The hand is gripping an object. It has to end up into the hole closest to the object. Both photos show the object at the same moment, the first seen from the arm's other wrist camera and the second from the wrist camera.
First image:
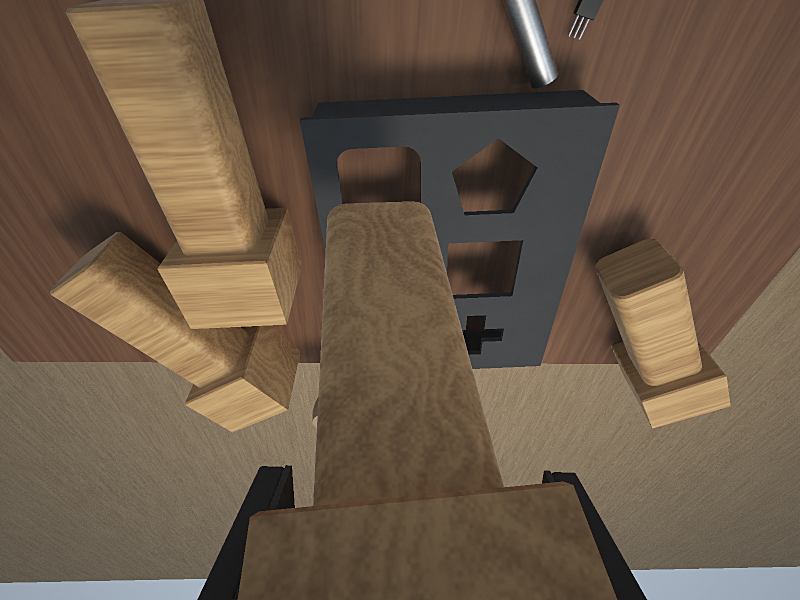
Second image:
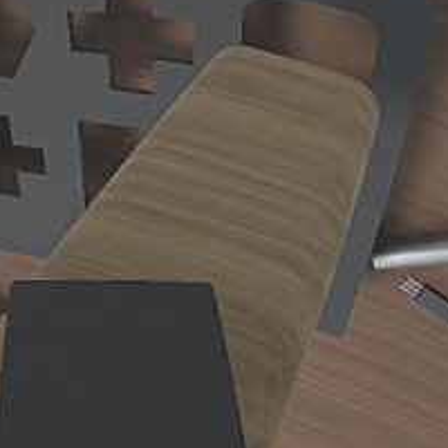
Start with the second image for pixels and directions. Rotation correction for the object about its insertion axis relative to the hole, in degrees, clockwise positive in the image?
-3
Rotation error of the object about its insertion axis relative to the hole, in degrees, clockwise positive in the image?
+3
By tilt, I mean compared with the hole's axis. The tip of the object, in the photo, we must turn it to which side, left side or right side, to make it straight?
left
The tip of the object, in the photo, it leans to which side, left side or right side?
right
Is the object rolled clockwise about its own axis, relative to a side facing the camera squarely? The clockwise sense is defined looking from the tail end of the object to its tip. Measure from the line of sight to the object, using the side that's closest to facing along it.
No
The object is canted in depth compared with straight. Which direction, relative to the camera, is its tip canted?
Toward the camera
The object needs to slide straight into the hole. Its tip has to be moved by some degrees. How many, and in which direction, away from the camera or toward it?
5 degrees, away from the camera.
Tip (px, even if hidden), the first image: [379, 243]
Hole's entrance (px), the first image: [380, 187]
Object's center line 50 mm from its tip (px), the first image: [390, 349]
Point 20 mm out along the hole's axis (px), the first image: [379, 209]
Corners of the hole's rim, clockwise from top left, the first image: [334, 149], [420, 145], [421, 221], [345, 224]
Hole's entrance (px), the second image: [305, 64]
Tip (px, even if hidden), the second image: [286, 131]
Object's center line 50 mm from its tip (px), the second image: [217, 264]
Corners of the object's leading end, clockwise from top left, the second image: [220, 42], [381, 91], [342, 215], [206, 168]
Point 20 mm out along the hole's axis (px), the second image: [297, 86]
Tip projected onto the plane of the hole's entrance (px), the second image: [310, 66]
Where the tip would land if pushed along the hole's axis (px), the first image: [381, 185]
